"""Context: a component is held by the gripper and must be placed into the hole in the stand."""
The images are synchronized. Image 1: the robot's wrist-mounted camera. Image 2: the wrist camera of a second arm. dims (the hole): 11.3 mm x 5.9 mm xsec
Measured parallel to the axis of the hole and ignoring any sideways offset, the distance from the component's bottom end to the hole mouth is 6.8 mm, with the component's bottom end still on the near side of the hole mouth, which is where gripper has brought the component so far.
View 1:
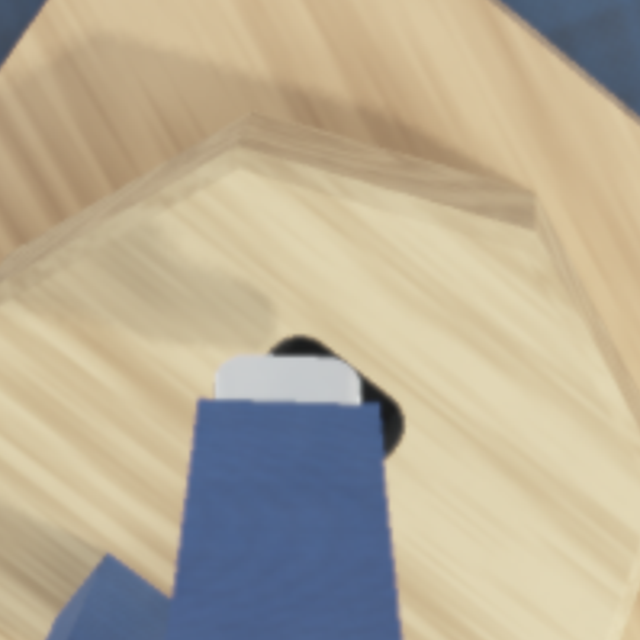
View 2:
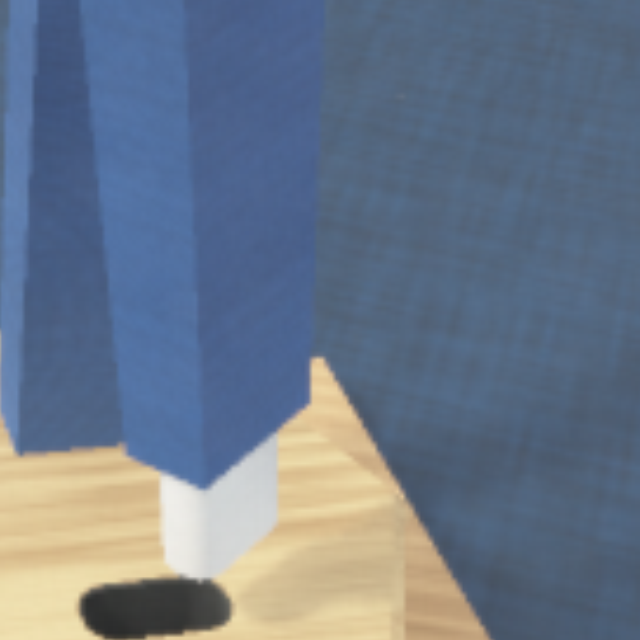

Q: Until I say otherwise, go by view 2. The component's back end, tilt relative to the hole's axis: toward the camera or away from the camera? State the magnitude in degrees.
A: 0.0 degrees

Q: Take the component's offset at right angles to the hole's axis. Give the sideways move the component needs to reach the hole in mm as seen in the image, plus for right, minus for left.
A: -4.1 mm

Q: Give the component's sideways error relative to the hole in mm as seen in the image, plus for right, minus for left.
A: +4.1 mm

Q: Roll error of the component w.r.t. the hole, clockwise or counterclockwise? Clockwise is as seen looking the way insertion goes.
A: counterclockwise

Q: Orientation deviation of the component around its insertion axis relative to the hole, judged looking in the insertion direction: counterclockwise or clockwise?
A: counterclockwise

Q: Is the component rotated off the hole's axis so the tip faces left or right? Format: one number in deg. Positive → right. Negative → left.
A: +8.8

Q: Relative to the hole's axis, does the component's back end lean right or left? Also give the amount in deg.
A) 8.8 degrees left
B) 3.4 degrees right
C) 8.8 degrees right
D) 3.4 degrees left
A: A
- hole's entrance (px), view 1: (330, 403)
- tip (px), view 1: (286, 386)
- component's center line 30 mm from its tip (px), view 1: (283, 589)
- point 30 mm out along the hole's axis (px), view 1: (299, 542)
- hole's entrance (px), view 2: (155, 607)
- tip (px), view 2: (222, 540)
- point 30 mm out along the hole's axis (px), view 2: (203, 265)
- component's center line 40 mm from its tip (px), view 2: (206, 15)
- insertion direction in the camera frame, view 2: [-0.08, 0.71, 0.70]
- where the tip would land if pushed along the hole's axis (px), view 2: (210, 608)
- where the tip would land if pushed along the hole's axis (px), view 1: (294, 359)

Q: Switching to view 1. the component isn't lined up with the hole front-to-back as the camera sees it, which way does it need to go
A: back, away from the camera

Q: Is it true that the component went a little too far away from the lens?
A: No
